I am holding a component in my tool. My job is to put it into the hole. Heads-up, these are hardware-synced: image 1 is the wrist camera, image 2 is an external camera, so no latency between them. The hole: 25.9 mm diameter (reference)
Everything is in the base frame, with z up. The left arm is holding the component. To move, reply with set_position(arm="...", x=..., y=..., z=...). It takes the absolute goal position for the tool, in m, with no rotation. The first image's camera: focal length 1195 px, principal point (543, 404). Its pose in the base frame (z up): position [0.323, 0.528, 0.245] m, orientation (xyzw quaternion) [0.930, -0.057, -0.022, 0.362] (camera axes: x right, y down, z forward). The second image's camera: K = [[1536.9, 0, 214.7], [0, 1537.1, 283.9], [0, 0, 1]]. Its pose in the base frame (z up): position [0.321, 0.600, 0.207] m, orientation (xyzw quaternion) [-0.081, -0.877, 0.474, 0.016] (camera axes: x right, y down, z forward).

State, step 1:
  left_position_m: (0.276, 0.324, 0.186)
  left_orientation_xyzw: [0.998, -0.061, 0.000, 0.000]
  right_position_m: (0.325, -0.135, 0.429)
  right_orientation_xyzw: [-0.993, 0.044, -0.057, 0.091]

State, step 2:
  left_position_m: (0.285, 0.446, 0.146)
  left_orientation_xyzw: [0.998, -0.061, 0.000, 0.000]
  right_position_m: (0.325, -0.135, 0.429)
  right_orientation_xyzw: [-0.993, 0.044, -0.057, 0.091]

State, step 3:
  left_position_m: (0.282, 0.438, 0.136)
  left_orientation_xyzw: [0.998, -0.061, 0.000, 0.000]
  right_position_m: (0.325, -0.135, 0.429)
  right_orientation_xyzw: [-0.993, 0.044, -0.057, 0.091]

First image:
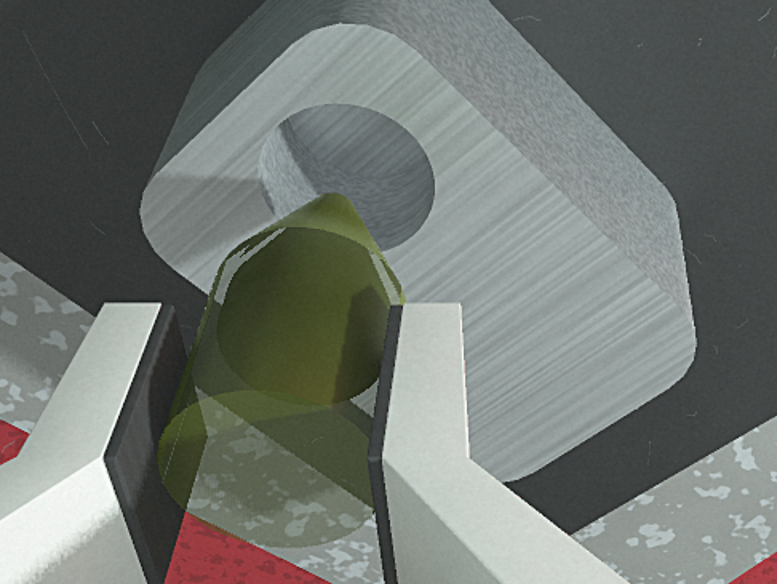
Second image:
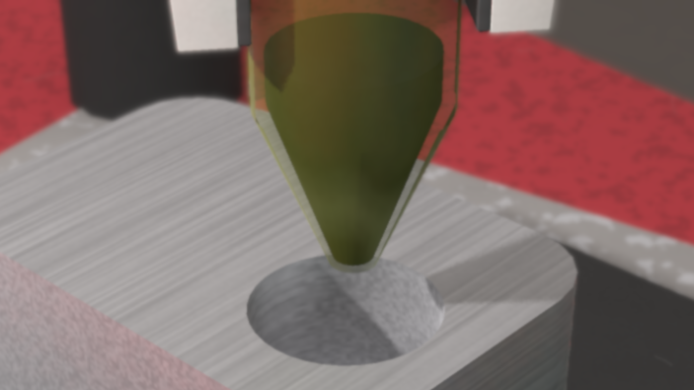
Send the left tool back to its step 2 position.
set_position(arm="left", x=0.285, y=0.446, z=0.146)
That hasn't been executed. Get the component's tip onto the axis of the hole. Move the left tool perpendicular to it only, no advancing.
set_position(arm="left", x=0.283, y=0.438, z=0.136)
